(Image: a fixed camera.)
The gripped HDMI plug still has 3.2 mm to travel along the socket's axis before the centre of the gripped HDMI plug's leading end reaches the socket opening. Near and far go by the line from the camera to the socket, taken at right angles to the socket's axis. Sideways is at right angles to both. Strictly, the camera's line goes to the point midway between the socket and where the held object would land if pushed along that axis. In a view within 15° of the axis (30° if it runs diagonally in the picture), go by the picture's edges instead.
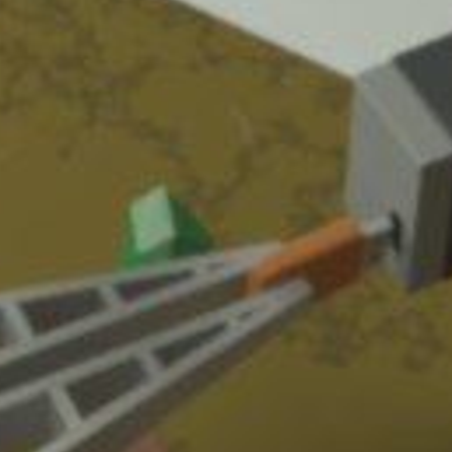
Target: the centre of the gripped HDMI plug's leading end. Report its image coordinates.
(384, 236)
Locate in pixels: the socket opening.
(395, 232)
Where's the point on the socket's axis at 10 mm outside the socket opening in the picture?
(360, 247)
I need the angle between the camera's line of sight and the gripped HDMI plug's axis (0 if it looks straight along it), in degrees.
64°
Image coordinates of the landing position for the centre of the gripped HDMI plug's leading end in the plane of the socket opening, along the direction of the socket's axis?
(395, 232)
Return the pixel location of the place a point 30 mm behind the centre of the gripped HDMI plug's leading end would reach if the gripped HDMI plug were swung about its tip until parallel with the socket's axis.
(278, 282)
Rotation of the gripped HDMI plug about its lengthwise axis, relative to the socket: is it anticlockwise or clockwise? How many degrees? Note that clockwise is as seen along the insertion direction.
Unclear from this view: somewhere between 19° clockwise and 10° anticlockwise. I'd look again from closer, or from another side.
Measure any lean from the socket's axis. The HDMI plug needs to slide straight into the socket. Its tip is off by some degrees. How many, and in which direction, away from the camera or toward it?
6 degrees, away from the camera.
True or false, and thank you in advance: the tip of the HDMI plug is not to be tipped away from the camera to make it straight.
True
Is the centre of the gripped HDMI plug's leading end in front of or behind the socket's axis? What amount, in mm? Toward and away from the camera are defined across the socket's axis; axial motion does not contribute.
Unclear from this view: probably between 9 mm in front and 2 mm behind. A closer look or another angle would help.
